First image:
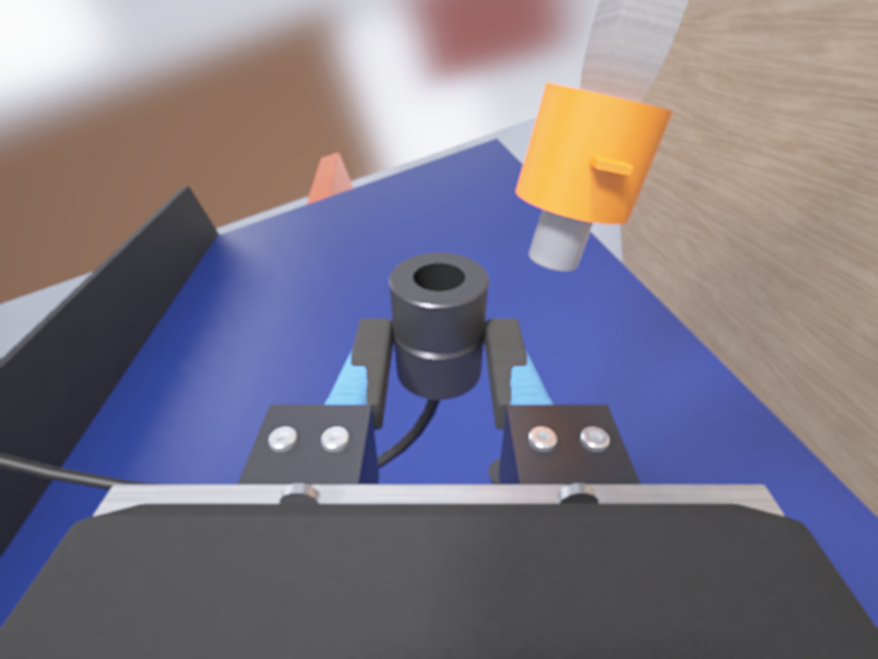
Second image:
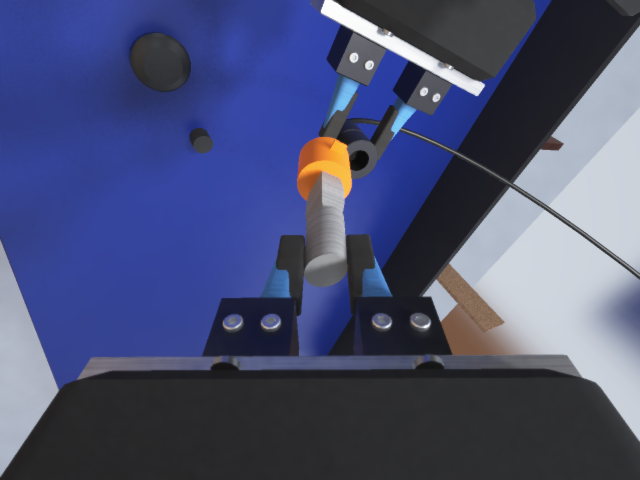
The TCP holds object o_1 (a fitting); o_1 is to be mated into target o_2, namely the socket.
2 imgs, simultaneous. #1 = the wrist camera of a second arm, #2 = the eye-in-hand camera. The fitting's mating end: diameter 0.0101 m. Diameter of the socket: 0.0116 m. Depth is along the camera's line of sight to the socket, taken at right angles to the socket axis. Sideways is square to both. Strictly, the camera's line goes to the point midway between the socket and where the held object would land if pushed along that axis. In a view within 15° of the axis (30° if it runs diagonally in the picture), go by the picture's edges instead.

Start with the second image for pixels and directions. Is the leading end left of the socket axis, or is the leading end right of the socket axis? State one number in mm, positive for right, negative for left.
-10.2
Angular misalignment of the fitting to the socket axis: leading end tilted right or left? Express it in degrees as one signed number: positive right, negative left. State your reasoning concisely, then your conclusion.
Leading end at (323, 146)
50 mm back along its center line: (324, 215)
If it were straight, that would be at (358, 206)
The difference has a component of 32.7 px left
At about 2.8 px/mm, that's 32.7 / 2.8 = 11.7 mm
Its rear end leans asin(11.7 / 50) = 14° that way, so its leading end points right
So: 14
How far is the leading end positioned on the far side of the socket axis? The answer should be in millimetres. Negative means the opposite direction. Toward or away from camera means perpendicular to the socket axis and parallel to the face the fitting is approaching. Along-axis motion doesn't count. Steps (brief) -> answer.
The second image: leading end at (323, 146), socket at (358, 160)
The first image: leading end at (552, 261), socket at (439, 276)
Let g be the gap along the axis, d the offset away from the second image's camera, and s the offset to the right in the second image
s ≈ -10.2 mm
In the second image it looks -14.8 mm out along the axis: 0.56 g + 0.83 d + 0.04 s = -14.8
In the first image it looks 3.1 mm out along the axis: 0.84 g + 0.3 d - 0.45 s = 3.1
Solving: g = 5.8 mm, d = -21.3 mm
So: -21.3
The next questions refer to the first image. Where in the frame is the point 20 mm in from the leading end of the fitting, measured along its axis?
(586, 161)
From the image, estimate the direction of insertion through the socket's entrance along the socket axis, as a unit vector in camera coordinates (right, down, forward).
[0.00, 0.78, 0.63]
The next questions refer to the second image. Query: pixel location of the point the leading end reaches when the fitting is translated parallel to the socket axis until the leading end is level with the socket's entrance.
(320, 141)
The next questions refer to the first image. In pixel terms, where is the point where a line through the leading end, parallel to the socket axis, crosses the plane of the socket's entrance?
(548, 284)
